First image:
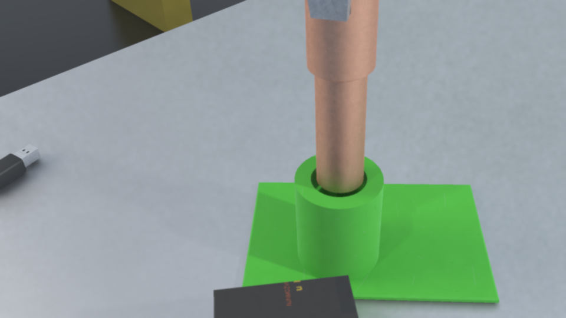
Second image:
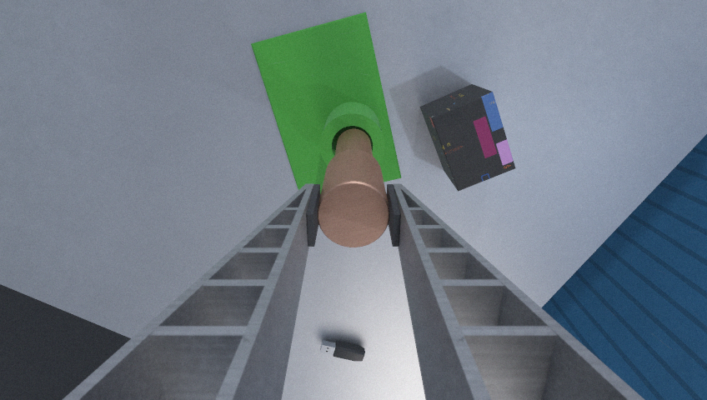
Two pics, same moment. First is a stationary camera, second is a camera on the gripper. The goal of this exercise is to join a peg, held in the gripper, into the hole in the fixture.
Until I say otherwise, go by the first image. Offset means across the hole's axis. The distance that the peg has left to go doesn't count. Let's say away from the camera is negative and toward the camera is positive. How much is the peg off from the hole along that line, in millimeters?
+1.0 mm
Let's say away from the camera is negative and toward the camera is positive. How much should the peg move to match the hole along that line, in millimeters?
-1.0 mm
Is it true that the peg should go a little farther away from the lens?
Yes
